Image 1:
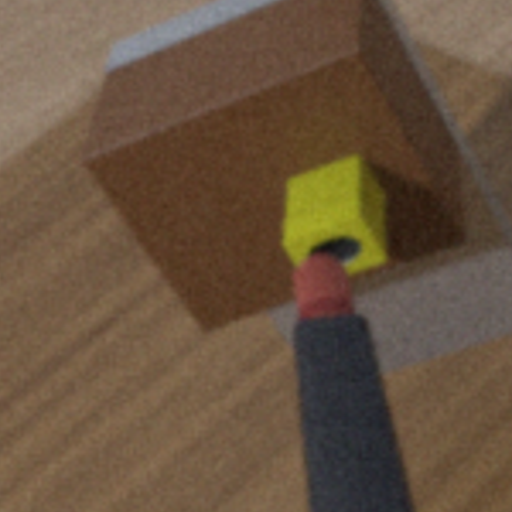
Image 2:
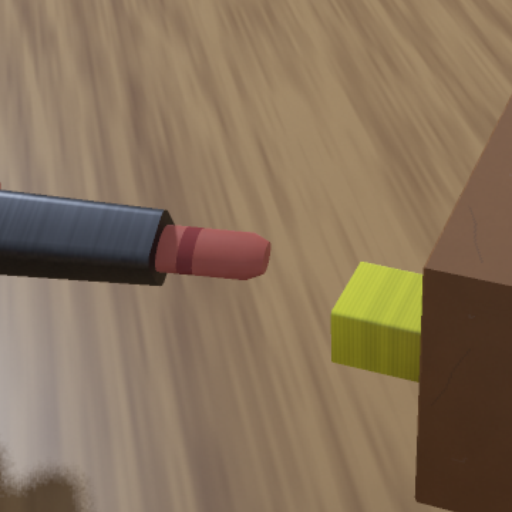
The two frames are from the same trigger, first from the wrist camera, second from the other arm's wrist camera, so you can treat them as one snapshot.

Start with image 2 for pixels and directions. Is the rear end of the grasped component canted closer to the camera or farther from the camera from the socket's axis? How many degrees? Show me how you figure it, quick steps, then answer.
Tip at (266, 257)
30 mm back along its center line: (16, 233)
If it were straight, that would be at (32, 207)
The difference has a component of 11.7 px closer to the camera
At about 4.82 px/mm, that's 11.7 / 4.82 = 2.4 mm
Its rear end leans asin(2.4 / 30) = 5° that way, so its tip points farther from the camera
Answer: 5° closer

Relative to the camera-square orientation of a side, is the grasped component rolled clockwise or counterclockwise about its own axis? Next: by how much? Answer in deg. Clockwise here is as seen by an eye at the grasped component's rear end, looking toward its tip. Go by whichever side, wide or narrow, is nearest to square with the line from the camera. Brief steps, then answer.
Across its tip, its midline runs from (262, 273) to (270, 242)
Square to the camera, that would run from (264, 275) to (268, 240)
So it's rolled about 28° counterclockwise
Answer: 28° counterclockwise

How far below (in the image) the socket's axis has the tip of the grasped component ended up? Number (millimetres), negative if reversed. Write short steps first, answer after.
Tip at (266, 257), socket at (347, 311)
Gap along the axis ≈ 9.1 mm
Pushed straight in, it lands at (342, 274)
Its miss has a component of 35.1 px up in the image
Scale that way ≈ 8.88 px/mm
Offset = 35.1 / 8.88 = 4.0 mm
Answer: -4.0

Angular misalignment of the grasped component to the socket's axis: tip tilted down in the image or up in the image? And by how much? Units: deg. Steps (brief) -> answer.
Tip at (266, 257)
30 mm back along its center line: (16, 233)
If it were straight, that would be at (32, 207)
The difference has a component of 29.2 px down in the image
At about 8.55 px/mm, that's 29.2 / 8.55 = 3.4 mm
Its rear end leans asin(3.4 / 30) = 7° that way, so its tip points up in the image
Answer: 7° up

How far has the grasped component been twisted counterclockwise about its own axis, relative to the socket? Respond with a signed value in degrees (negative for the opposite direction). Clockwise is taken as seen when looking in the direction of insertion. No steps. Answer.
-24

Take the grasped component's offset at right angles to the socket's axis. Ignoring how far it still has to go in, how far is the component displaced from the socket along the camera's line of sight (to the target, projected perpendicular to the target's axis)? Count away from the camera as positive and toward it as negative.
-5.1 mm

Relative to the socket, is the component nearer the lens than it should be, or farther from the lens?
Nearer

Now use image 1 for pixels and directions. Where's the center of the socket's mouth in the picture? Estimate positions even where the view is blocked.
(334, 252)

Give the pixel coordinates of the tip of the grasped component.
(318, 262)

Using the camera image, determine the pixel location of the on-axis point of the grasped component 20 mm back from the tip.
(340, 394)

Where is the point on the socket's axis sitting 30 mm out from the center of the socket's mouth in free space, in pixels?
(328, 452)

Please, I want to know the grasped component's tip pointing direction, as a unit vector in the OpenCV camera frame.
[-0.08, -0.48, 0.87]

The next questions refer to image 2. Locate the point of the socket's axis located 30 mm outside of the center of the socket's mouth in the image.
(113, 259)

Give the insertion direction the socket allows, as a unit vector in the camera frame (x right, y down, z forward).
[0.96, 0.19, -0.22]

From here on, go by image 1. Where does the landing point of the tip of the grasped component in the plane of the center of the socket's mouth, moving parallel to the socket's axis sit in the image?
(320, 210)

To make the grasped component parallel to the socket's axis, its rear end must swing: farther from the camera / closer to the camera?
farther

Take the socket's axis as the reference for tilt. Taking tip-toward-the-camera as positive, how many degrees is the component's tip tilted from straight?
-2 degrees
